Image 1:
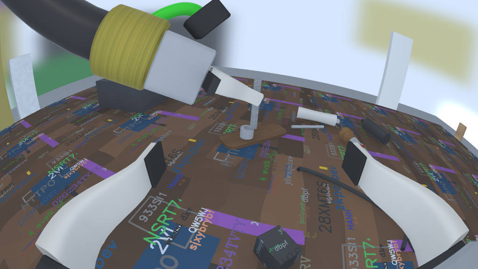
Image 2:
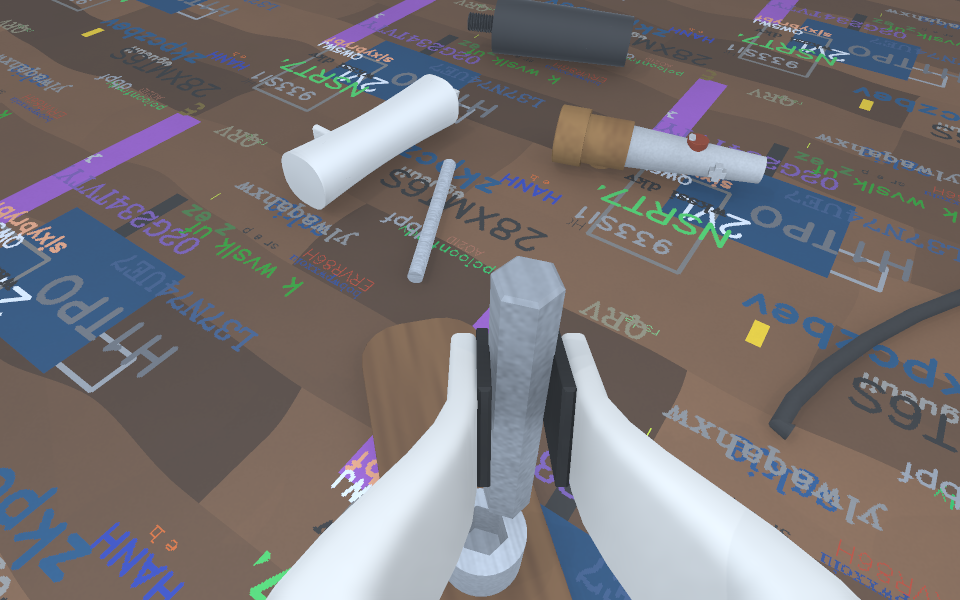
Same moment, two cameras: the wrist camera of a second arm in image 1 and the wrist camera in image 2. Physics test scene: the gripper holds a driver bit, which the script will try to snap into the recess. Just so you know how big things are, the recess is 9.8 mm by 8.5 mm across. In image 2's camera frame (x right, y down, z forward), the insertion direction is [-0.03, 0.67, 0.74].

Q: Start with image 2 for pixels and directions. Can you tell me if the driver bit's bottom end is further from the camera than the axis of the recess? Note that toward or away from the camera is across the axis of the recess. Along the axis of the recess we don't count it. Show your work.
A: Image 2: tip at (506, 497), recess at (483, 529)
Image 1: tip at (253, 128), recess at (247, 127)
Let g be the gap along the axis, d the offset away from image 2's camera, and s the offset to the right in image 2
s ≈ 3.5 mm
In image 2 it looks 6.4 mm out along the axis: 0.37 g + 0.93 d - 0.04 s = 6.4
In image 1 it looks 0.5 mm out along the axis: 0.9 g + 0.11 d - 0.42 s = 0.5
Solving: g = 1.4 mm, d = 6.5 mm
=> yes
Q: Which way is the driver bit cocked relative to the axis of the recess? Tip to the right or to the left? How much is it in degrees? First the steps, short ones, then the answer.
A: Tip at (506, 497)
50 mm back along its center line: (522, 333)
If it were straight, that would be at (533, 331)
The difference has a component of 10.4 px to the left
At about 7.68 px/mm, that's 10.4 / 7.68 = 1.4 mm
Its tail end leans asin(1.4 / 50) = 2° that way, so its tip points to the right
=> right, 2 degrees
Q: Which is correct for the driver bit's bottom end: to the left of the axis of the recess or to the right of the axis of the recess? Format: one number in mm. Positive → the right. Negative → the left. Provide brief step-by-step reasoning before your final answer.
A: Tip at (506, 497), recess at (483, 529)
Gap along the axis ≈ 1.4 mm
Pushed straight in, it lands at (505, 500)
Its miss has a component of 18.4 px to the right
Scale that way ≈ 5.25 px/mm
Offset = 18.4 / 5.25 = 3.5 mm
=> 3.5
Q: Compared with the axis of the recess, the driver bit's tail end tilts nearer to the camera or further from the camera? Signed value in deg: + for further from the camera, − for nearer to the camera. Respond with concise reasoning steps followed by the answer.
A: If it were straight, the driver bit would be seen about 25° from end-on
It's seen about 24° from end-on
Its tail end leans 25 - 24 = 1° nearer to the camera, so its tip points further from the camera
=> -1
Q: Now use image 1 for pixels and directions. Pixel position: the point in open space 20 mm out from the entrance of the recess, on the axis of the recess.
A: (248, 112)
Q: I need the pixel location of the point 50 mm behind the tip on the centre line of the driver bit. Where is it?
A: (257, 87)
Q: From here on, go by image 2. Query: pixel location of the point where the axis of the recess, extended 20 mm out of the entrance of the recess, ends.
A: (488, 481)
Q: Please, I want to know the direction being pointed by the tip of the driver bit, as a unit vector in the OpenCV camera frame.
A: [0.00, 0.66, 0.75]
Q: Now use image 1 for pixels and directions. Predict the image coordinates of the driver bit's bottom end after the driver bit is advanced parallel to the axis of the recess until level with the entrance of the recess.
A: (253, 129)
